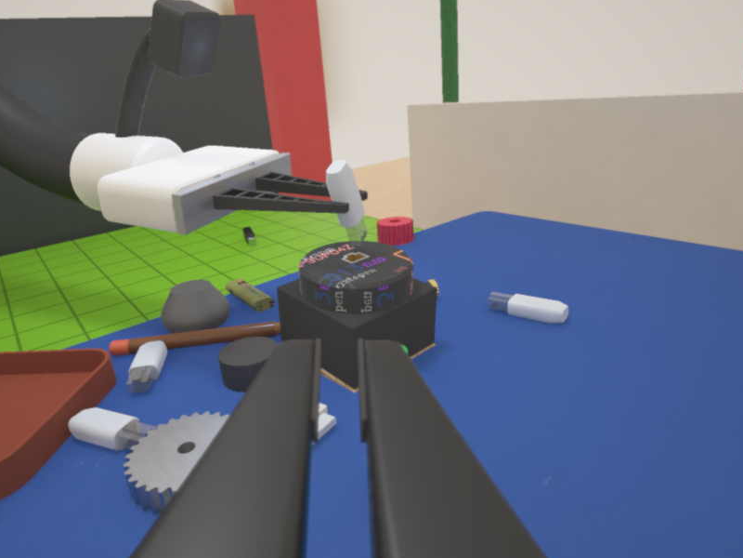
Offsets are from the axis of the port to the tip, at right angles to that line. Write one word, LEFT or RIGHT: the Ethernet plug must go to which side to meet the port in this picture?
LEFT
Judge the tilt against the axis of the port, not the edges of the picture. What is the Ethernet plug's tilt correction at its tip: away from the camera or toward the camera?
The tip needs 16° toward the camera.
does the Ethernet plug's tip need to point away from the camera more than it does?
no
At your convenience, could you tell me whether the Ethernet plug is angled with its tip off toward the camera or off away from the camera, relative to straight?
Away
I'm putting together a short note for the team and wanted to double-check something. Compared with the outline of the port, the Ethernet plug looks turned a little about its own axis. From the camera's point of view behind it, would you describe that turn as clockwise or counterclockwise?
Counterclockwise
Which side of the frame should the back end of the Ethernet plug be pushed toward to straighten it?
Right
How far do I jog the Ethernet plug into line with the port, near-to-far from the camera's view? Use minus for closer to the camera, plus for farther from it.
-4.5 mm
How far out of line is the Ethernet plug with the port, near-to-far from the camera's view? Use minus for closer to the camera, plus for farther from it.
+4.5 mm
